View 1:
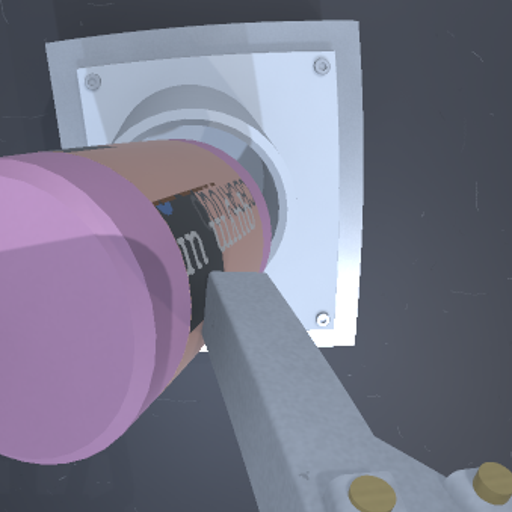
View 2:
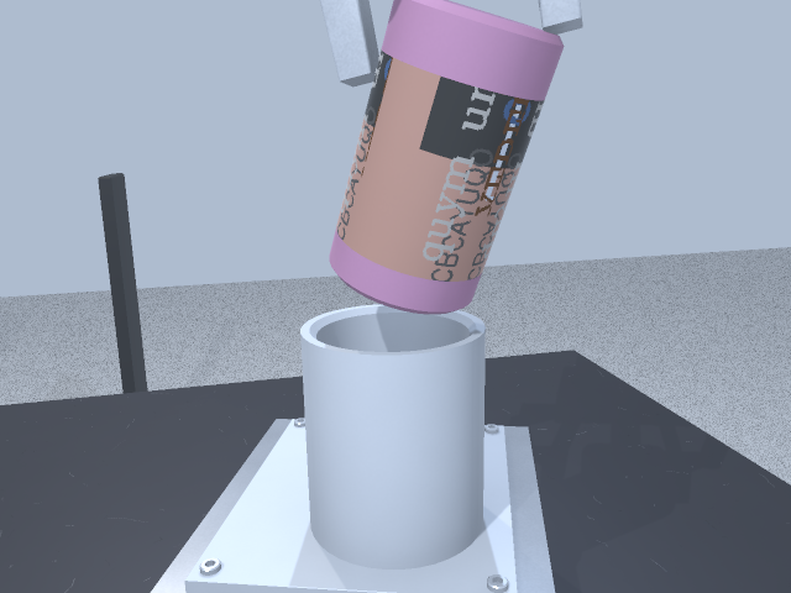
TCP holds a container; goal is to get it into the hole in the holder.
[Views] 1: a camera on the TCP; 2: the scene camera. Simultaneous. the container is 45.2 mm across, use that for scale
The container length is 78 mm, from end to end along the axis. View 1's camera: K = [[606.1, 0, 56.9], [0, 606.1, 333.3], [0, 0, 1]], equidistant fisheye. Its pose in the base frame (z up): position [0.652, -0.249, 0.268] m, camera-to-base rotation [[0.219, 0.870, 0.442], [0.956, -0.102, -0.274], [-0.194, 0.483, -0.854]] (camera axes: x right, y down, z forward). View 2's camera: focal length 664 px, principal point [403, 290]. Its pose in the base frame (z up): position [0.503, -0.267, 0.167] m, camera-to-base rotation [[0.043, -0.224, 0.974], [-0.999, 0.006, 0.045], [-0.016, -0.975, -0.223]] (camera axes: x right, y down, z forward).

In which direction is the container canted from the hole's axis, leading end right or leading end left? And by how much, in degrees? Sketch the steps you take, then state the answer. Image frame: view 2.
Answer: Leading end at [400, 279]
50 mm back along its center line: [449, 118]
If it were straight, that would be at [397, 109]
The difference has a component of 50.4 px right
At about 3.57 px/mm, that's 50.4 / 3.57 = 14.1 mm
Its back end leans asin(14.1 / 50) = 16° that way, so its leading end points left
Answer: 16° left
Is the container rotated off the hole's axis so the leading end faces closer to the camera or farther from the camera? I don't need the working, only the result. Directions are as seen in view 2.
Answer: farther
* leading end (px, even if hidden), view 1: [183, 230]
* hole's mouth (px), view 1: [193, 213]
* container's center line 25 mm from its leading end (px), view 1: [145, 249]
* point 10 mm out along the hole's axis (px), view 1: [193, 224]
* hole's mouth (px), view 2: [392, 326]
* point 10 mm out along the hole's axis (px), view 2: [392, 294]
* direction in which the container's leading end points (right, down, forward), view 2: [-0.27, 0.87, 0.41]
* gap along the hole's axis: 14.9 mm
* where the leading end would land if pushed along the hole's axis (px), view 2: [401, 326]
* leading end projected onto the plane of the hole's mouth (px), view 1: [183, 212]
